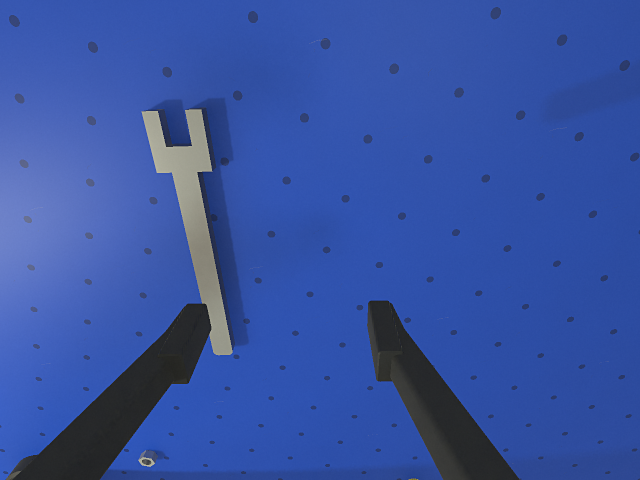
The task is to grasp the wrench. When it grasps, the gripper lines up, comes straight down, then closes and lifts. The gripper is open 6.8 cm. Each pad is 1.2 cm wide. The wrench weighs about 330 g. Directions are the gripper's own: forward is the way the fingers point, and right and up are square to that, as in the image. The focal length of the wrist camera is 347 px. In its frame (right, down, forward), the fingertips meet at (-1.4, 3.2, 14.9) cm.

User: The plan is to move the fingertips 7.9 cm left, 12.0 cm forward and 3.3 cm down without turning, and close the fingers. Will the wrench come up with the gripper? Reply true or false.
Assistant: true

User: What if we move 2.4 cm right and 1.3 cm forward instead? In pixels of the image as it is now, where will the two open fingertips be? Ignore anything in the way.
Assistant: (268, 297) and (416, 295)

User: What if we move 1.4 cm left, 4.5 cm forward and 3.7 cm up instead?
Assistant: (195, 198) and (331, 195)

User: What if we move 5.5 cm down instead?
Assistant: (227, 402) and (363, 400)

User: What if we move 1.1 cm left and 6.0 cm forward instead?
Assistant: (221, 250) and (337, 248)

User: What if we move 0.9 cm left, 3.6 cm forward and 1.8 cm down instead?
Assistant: (218, 299) and (342, 297)

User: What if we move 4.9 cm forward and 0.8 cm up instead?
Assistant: (233, 246) and (357, 244)

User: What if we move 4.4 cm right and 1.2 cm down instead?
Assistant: (313, 335) and (467, 333)

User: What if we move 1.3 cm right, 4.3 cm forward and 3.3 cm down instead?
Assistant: (261, 313) and (378, 311)
